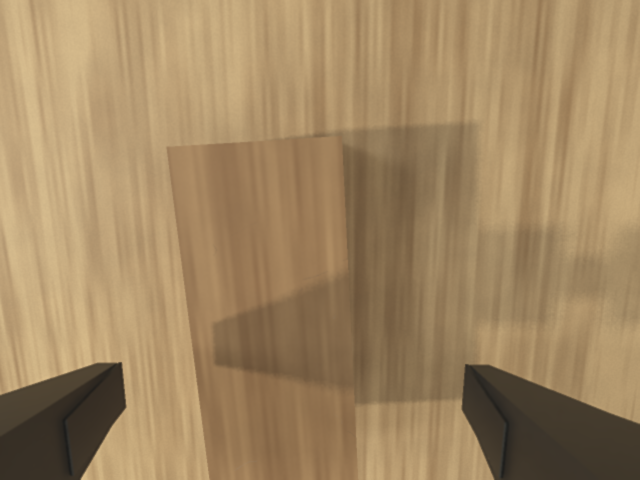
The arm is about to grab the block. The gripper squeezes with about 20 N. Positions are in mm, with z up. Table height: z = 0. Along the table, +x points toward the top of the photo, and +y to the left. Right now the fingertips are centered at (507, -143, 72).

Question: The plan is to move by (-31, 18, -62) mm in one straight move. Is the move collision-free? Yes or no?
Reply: Yes

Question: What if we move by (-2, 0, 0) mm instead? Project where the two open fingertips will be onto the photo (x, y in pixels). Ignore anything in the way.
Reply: (125, 391) and (462, 393)

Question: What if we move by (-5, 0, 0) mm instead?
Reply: (126, 401) and (461, 403)
